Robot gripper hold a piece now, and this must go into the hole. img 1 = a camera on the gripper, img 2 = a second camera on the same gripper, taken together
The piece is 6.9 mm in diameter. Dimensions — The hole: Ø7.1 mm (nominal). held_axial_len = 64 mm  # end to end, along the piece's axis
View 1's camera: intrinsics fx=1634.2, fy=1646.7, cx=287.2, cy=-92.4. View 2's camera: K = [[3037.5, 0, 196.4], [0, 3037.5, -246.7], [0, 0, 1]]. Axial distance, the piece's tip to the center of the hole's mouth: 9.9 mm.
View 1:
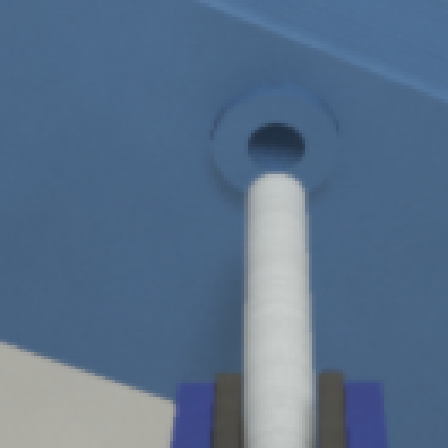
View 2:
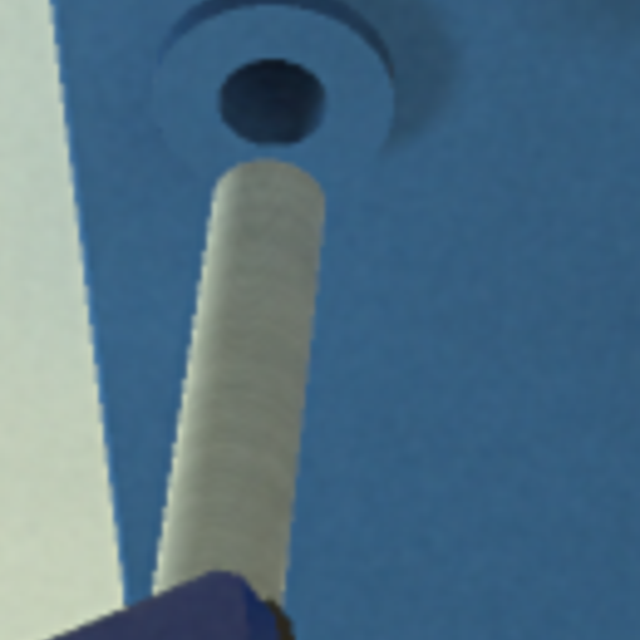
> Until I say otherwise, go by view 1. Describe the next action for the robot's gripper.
Swing the piece's tail end 3 degrees further from the camera, pivoting on its tip. Then guide it straight in.
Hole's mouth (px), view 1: (276, 147)
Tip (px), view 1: (276, 199)
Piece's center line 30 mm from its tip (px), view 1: (278, 374)
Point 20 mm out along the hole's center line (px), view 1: (275, 256)
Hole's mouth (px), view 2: (273, 103)
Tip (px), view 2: (269, 203)
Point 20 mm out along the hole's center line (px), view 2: (263, 316)
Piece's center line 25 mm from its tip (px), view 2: (229, 508)
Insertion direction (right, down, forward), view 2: [0.05, -0.52, 0.85]
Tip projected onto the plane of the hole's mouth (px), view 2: (274, 102)
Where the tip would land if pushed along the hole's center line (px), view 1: (276, 147)
